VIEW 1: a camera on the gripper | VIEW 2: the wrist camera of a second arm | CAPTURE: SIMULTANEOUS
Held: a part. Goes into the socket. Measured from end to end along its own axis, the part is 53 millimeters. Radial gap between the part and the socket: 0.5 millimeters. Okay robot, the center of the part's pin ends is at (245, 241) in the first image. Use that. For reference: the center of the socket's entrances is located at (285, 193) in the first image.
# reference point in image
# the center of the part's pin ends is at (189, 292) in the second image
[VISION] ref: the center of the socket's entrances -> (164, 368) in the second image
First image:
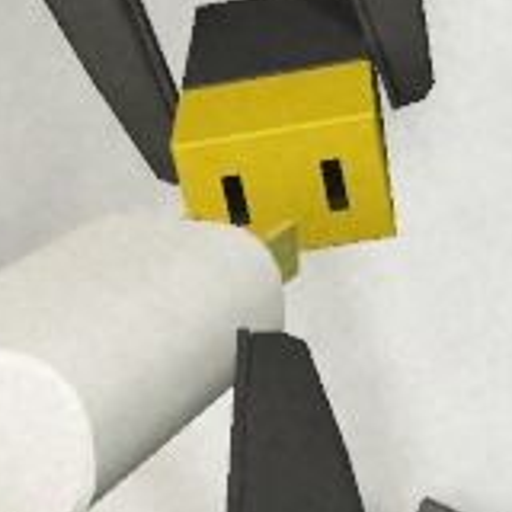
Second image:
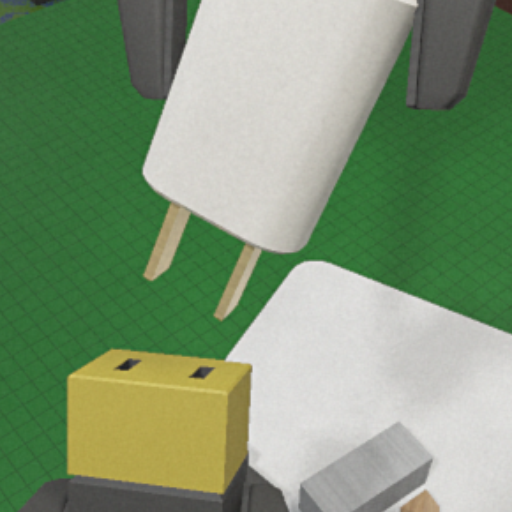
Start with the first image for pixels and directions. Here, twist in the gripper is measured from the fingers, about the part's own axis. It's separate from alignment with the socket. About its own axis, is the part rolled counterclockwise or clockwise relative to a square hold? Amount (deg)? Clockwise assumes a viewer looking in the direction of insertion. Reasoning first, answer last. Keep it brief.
Across its tip, its midline runs from (243, 215) to (247, 266)
Square in the fingers, that would run from (246, 215) to (244, 266)
So it's rolled about 6° counterclockwise
Final answer: counterclockwise, 6°
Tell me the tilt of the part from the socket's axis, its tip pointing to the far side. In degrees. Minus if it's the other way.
+9
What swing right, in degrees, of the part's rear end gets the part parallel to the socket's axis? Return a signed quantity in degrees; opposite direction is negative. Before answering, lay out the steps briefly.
Tip at (245, 241)
30 mm back along its center line: (107, 334)
If it were straight, that would be at (234, 394)
The difference has a component of 130.1 px left
At about 10.04 px/mm, that's 130.1 / 10.04 = 13.0 mm
Its rear end leans asin(13.0 / 30) = 26° that way, so its tip points right
Final answer: +26
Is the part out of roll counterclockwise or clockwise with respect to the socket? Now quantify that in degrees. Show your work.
Across its tip, its midline runs from (243, 215) to (247, 266)
Matched to the socket, that would run from (241, 215) to (248, 266)
So it's rolled about 4° clockwise
Final answer: clockwise, 4°
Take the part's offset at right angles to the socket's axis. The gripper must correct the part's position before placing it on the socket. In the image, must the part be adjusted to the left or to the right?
To the right
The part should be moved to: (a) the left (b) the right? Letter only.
b
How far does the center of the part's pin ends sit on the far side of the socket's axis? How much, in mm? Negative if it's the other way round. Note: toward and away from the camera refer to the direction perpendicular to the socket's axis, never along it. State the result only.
-0.6
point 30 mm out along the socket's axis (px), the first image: (282, 326)
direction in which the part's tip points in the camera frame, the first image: [0.45, -0.21, 0.87]
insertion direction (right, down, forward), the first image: [0.03, -0.40, 0.92]
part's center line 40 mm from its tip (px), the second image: (290, 53)
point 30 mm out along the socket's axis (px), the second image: (169, 184)
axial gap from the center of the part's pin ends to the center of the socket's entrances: 13.4 mm
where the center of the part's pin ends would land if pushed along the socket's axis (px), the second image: (187, 373)
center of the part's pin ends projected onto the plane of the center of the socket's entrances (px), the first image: (248, 187)
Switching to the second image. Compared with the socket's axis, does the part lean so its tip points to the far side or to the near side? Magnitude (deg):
far side, 21°
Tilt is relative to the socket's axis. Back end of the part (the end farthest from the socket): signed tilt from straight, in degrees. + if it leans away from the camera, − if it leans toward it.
-21°
